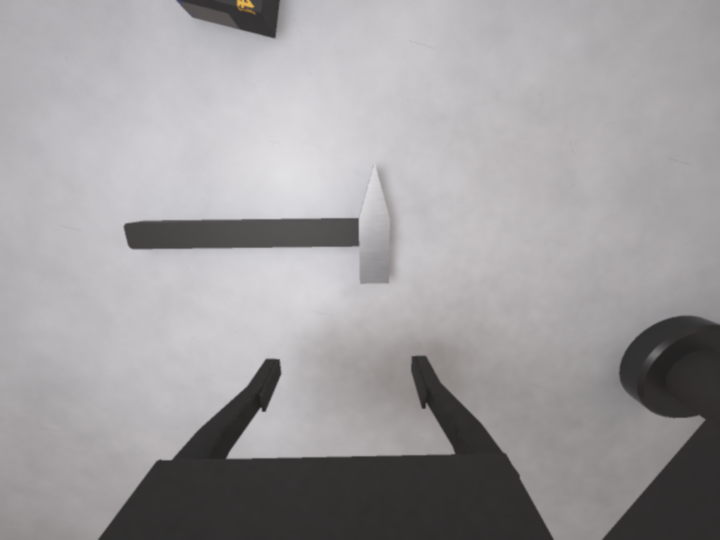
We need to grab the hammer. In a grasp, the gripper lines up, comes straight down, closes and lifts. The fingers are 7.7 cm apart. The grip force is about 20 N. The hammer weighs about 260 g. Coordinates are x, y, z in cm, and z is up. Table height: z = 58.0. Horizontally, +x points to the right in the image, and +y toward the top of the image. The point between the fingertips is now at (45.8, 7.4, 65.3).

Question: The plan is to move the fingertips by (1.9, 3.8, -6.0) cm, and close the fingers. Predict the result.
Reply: It's held firmly, and lifts cleanly.

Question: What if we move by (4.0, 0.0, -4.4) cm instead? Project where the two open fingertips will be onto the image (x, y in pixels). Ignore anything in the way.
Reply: (350, 330) and (454, 328)

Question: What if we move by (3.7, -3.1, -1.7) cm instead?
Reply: (345, 390) and (458, 388)

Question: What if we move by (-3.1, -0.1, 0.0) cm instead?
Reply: (228, 367) and (358, 364)

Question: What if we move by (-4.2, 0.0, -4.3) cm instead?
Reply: (240, 331) and (344, 328)

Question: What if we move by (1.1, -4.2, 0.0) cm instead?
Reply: (303, 423) and (425, 421)

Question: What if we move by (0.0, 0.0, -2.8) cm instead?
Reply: (291, 342) and (404, 339)

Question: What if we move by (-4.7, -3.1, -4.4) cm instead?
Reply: (238, 366) and (337, 364)

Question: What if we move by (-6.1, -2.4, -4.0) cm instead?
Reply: (216, 362) and (319, 360)
